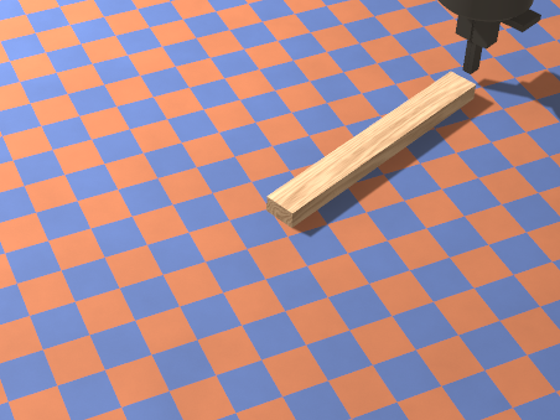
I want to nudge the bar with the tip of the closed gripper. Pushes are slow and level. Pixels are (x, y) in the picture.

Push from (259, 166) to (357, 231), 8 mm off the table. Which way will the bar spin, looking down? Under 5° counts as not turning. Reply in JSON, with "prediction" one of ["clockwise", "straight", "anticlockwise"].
{"prediction": "anticlockwise"}
